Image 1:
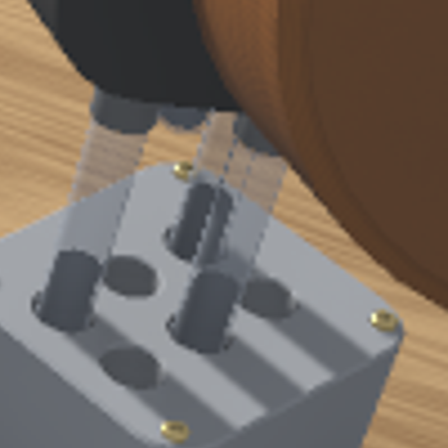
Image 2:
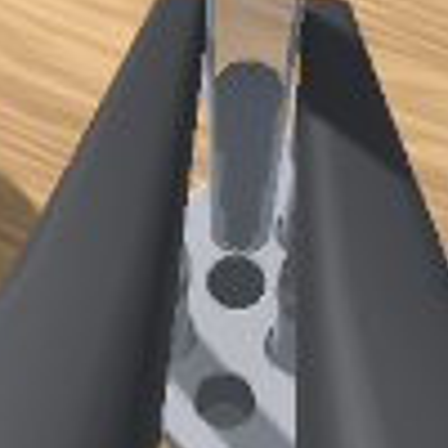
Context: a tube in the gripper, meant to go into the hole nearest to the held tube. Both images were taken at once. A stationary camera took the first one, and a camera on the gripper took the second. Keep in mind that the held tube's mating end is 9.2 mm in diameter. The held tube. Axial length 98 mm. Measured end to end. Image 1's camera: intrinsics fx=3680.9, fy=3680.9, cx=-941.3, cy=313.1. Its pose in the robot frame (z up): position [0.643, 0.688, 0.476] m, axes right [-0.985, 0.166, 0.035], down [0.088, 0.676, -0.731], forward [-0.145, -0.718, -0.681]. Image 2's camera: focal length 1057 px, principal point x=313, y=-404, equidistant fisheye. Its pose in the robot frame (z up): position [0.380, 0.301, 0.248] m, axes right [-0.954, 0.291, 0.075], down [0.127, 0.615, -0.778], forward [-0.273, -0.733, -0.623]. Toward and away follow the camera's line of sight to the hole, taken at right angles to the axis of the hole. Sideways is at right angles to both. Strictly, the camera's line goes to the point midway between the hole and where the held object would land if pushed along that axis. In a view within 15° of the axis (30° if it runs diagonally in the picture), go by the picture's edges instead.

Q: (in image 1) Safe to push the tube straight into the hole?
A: Yes. It's lined up and straight, so slide it straight in.
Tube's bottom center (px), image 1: x=181, y=119
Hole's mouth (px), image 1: x=131, y=276
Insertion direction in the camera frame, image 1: [-0.04, 0.73, 0.68]
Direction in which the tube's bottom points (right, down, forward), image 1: [-0.04, 0.73, 0.68]
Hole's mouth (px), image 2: x=237, y=282
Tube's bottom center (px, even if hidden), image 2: x=240, y=229
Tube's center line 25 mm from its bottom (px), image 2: x=243, y=177
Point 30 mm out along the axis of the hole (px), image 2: x=239, y=239
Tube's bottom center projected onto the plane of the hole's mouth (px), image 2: x=237, y=283
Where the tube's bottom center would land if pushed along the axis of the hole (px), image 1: x=131, y=277
